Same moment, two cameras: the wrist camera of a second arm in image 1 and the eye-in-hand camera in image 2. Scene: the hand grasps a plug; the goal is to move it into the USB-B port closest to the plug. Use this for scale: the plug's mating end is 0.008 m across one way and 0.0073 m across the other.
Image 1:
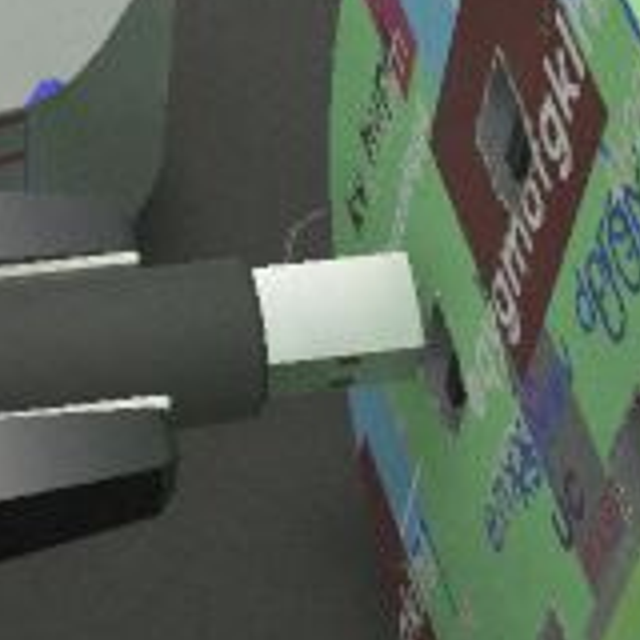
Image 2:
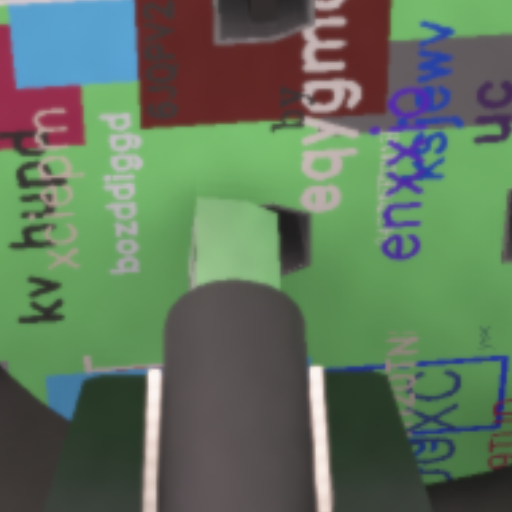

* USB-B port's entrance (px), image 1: (444, 374)
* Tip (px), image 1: (410, 319)
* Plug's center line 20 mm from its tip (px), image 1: (146, 350)
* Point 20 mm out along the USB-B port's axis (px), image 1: (187, 422)
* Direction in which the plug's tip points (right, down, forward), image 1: [0.99, -0.12, 0.09]
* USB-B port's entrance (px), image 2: (265, 242)
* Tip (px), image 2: (233, 232)
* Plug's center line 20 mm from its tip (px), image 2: (235, 397)
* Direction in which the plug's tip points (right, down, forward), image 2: [-0.02, -0.56, 0.83]
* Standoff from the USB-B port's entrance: 2.2 mm
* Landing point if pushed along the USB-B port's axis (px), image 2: (231, 216)
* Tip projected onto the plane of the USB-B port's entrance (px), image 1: (438, 314)
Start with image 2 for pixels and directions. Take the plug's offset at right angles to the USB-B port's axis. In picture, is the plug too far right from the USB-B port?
No
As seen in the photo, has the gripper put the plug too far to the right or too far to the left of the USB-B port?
It has put it too far to the left.
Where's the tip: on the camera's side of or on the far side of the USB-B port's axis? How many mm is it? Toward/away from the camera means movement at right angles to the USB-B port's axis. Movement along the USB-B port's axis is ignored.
3.8 mm to the camera's side
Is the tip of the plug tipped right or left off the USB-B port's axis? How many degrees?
4.3 degrees right
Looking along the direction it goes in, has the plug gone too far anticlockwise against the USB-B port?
No
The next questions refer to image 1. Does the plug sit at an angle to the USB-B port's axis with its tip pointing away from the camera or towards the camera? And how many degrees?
2.2 degrees towards
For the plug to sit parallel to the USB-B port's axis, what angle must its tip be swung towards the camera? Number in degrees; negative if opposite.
-2.2
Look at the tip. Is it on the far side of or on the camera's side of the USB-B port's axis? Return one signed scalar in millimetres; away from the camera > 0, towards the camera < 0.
-1.3
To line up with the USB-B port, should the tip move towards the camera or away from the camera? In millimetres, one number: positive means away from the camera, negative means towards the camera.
1.3
